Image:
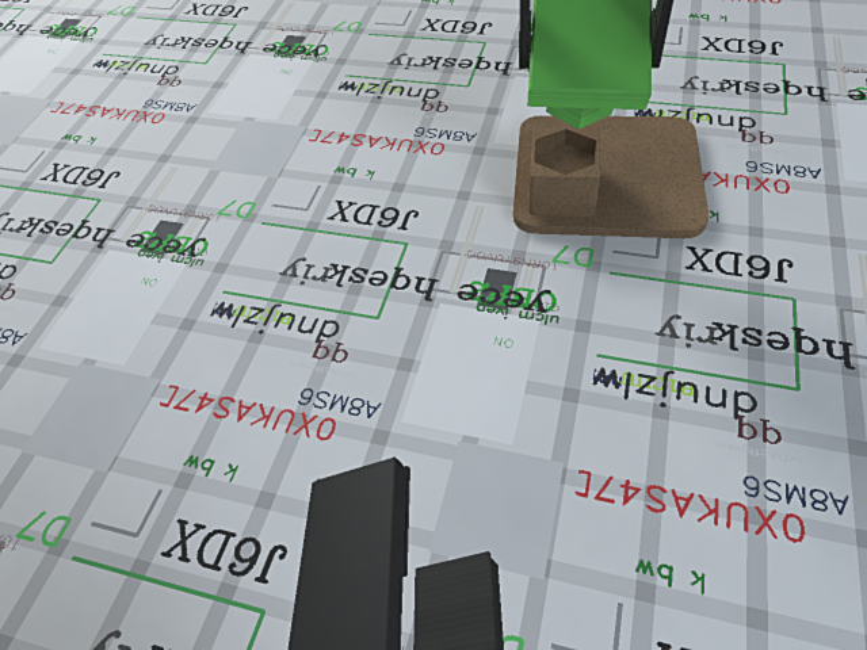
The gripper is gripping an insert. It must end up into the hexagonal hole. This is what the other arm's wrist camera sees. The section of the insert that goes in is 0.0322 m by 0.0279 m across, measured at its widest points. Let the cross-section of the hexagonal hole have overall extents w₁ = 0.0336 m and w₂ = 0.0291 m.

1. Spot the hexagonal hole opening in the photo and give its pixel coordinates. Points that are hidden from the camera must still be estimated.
[565, 151]
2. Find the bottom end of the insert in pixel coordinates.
[579, 98]
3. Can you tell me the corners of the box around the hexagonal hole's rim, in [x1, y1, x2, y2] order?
[534, 130, 597, 173]
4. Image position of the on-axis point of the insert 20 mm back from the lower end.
[585, 69]
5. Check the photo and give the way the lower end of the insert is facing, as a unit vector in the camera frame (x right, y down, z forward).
[0.08, 0.27, 0.96]
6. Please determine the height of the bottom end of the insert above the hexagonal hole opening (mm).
33.1
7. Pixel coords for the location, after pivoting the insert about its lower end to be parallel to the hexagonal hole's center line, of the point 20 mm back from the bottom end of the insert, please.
[583, 56]
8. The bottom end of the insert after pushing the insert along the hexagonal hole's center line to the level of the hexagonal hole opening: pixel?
[573, 158]
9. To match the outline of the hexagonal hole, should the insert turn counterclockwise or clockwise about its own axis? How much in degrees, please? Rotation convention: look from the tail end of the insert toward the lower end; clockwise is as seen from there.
0 degrees
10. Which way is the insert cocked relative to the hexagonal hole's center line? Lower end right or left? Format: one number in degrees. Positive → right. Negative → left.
-3
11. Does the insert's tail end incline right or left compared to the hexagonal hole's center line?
Right
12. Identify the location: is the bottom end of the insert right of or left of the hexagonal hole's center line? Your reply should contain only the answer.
Right
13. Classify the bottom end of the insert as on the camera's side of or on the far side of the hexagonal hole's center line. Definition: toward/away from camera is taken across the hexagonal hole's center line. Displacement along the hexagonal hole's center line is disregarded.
Camera's side
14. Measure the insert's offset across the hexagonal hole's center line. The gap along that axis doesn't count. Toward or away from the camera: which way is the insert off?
Toward the camera
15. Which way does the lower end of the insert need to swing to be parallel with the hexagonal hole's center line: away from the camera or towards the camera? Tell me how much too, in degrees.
20 degrees towards
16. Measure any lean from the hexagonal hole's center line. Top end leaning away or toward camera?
toward
